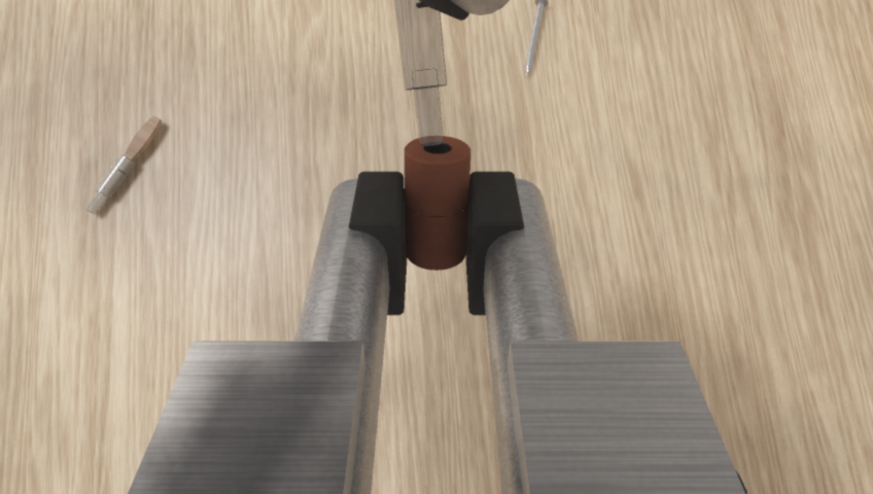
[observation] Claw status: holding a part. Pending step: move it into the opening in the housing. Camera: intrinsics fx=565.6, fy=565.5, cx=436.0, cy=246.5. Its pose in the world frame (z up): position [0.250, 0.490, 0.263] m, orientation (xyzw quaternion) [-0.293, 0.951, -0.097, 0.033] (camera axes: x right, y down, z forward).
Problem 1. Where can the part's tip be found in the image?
x=432, y=143
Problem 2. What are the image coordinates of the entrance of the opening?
x=437, y=148
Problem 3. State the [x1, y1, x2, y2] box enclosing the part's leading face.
[420, 141, 444, 146]
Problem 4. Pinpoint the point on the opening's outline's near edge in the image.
x=437, y=153
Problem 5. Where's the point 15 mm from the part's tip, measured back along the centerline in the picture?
x=422, y=58
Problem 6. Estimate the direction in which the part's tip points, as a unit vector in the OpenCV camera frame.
[0.11, 0.94, 0.32]
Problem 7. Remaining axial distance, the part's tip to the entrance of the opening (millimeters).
1.3 mm
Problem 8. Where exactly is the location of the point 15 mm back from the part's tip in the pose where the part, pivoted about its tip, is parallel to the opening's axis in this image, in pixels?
x=433, y=61
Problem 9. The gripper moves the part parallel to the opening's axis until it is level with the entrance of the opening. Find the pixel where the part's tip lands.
x=432, y=150
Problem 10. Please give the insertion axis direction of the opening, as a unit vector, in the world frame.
[-0.38, 0.59, -0.72]
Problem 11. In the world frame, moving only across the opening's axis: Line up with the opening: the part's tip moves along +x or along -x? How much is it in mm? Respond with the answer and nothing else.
0.4 mm -x
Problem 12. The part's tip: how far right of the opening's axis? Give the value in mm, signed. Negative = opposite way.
-1.0
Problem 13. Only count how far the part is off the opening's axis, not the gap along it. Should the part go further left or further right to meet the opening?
right
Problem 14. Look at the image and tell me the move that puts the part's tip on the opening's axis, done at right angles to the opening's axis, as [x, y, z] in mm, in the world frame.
[-0.4, -1.2, -0.7]
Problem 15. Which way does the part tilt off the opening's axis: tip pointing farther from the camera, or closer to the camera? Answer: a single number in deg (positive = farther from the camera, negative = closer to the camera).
-15
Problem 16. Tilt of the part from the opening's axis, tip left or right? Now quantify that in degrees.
7 degrees right
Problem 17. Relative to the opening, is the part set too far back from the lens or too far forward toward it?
Too far forward toward the lens, 1.0 mm.
